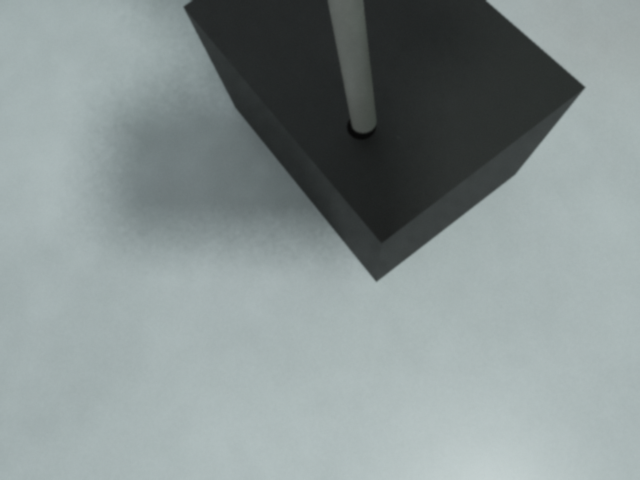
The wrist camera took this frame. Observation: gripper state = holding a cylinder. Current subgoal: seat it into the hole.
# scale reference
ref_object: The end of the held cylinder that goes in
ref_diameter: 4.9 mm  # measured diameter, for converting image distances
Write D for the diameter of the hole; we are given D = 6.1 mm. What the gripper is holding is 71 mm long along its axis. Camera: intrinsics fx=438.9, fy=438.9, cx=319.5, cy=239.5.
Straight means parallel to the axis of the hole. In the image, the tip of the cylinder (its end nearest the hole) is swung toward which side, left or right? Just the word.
right

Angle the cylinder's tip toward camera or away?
away

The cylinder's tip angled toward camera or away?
toward
